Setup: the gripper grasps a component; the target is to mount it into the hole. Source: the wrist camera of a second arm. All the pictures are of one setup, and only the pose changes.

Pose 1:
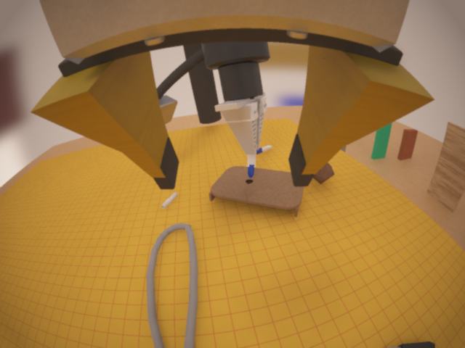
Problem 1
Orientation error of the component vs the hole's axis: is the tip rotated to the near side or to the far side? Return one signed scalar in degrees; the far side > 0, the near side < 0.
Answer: -18
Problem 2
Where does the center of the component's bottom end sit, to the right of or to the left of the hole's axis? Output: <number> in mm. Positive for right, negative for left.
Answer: 1.6
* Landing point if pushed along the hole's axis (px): (250, 181)

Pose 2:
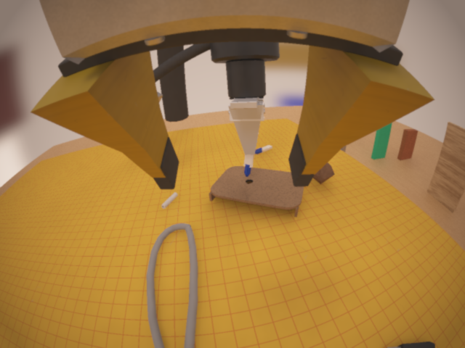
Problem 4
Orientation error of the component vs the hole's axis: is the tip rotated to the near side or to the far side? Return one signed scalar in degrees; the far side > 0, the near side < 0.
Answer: -4
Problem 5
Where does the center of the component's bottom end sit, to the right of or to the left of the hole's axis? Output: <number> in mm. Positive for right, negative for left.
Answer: -2.9
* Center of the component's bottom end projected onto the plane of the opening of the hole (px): (247, 181)

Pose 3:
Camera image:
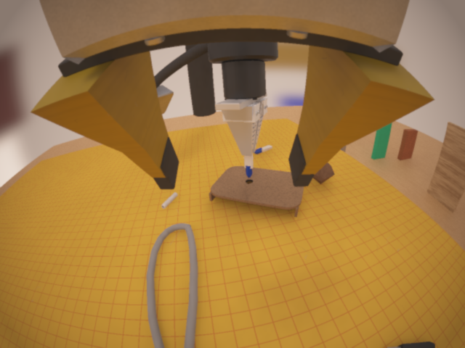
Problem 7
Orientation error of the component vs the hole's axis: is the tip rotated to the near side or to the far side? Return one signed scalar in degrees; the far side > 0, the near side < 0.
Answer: 0
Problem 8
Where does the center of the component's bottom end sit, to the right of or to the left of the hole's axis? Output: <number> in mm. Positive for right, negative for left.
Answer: 0.0
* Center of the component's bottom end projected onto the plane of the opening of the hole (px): (249, 181)

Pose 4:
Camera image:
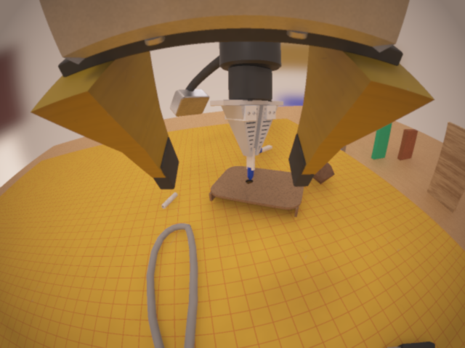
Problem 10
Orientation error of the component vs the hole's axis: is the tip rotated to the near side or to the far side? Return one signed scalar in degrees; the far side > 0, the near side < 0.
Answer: -9
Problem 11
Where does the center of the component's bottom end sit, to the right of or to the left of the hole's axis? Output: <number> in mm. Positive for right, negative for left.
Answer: 1.6
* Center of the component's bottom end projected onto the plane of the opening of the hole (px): (250, 179)

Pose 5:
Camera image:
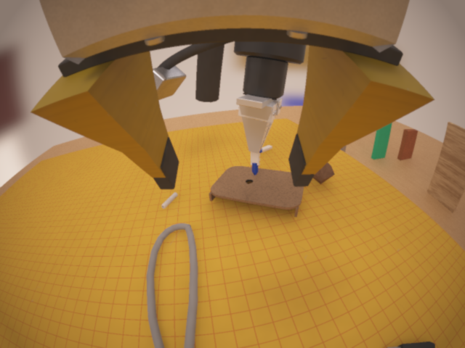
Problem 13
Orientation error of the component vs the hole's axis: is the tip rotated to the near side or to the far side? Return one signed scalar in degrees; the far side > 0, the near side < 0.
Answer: -3
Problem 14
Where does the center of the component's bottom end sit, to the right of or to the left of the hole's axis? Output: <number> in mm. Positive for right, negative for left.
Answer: 7.5
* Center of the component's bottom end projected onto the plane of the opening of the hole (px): (255, 181)

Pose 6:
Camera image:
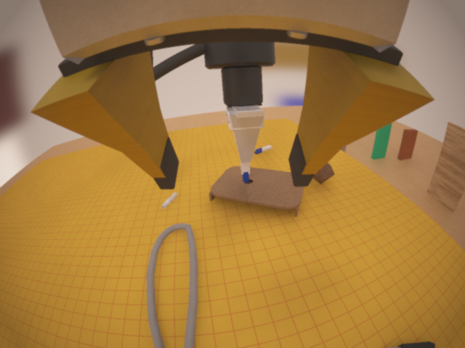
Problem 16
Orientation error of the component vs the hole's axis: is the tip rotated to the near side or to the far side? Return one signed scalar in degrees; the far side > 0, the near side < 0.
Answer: 0
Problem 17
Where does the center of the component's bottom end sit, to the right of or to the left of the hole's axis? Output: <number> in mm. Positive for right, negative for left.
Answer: -4.3
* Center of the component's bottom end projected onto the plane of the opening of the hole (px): (245, 182)

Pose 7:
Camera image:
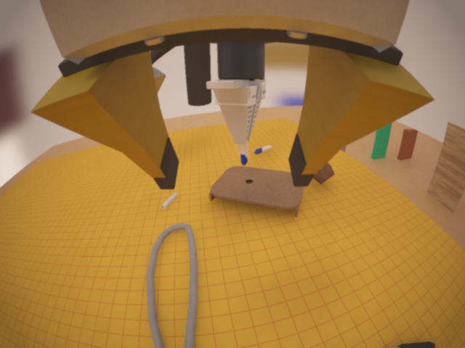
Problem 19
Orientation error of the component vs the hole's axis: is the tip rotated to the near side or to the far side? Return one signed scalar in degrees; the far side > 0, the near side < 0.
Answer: 14
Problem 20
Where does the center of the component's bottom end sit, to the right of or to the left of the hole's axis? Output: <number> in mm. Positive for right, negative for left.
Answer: -5.2
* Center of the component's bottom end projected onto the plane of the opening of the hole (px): (245, 184)

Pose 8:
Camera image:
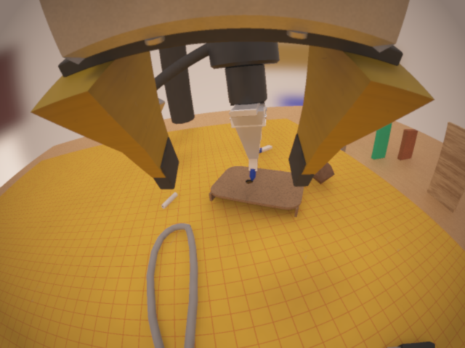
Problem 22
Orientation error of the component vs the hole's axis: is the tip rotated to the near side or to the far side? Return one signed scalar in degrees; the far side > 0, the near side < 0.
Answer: -2
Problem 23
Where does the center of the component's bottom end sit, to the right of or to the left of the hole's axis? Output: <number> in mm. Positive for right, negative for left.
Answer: 4.0
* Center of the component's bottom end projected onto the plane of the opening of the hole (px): (252, 181)
